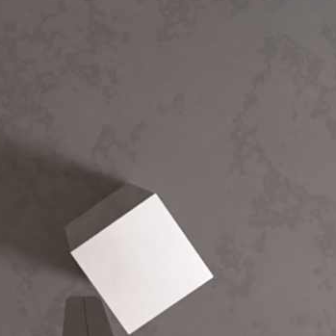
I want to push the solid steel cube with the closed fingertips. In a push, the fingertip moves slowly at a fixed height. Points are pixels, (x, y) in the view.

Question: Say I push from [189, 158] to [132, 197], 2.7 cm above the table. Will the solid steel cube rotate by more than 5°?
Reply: Yes
